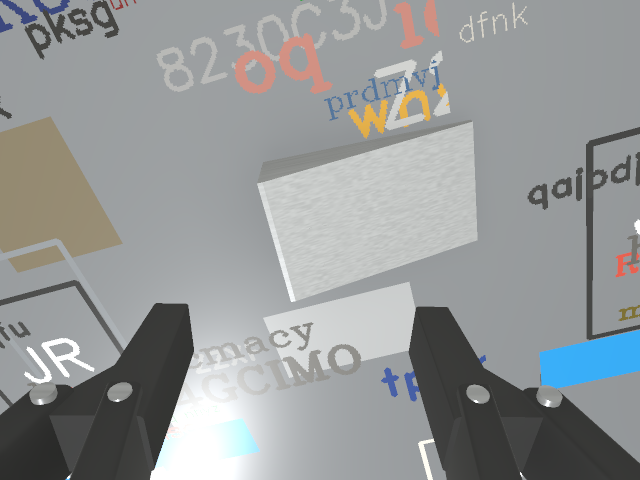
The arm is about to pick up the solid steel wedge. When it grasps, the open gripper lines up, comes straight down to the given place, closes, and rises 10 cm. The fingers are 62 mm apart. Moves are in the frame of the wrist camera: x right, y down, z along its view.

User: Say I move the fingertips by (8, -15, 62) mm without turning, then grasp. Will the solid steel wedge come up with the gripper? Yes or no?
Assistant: No

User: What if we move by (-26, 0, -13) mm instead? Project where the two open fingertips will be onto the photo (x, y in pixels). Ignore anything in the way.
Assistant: (69, 341) and (318, 343)
